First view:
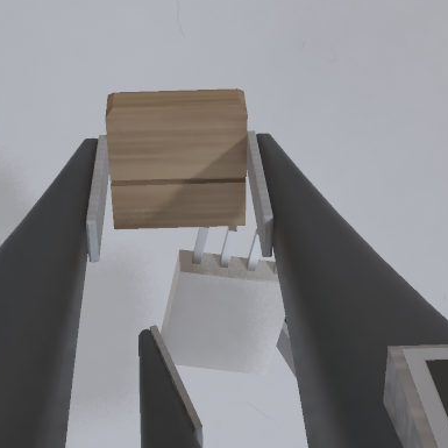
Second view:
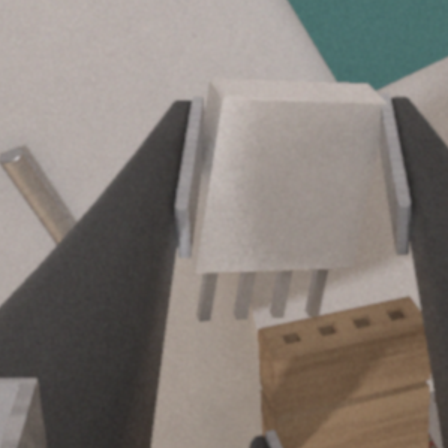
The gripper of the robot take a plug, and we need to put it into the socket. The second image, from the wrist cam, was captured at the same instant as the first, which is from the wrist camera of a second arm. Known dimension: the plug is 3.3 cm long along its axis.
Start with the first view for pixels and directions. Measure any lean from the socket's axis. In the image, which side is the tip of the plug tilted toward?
Right
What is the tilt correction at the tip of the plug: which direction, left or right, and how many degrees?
Left, 11.3°
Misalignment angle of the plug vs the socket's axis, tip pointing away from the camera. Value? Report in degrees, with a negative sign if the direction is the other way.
0.9
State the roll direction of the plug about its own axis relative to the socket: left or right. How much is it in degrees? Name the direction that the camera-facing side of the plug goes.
0.4° left
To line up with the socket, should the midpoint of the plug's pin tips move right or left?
left
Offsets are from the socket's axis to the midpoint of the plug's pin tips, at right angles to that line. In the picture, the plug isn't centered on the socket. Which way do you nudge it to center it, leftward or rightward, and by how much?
Leftward, 11.9 mm
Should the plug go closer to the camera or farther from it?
Closer
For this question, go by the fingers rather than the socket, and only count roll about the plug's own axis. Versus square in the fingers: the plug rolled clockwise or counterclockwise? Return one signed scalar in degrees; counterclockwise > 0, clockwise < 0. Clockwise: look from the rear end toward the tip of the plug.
18.5
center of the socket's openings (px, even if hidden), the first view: (179, 215)
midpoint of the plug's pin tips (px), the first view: (246, 230)
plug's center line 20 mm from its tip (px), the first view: (224, 312)
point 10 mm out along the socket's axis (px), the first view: (180, 259)
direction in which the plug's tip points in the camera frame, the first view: [0.17, -0.85, -0.50]
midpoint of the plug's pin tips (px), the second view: (258, 315)
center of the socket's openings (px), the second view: (344, 325)
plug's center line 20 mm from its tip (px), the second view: (283, 181)
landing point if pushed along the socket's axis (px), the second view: (259, 341)
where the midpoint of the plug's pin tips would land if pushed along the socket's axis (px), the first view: (247, 211)
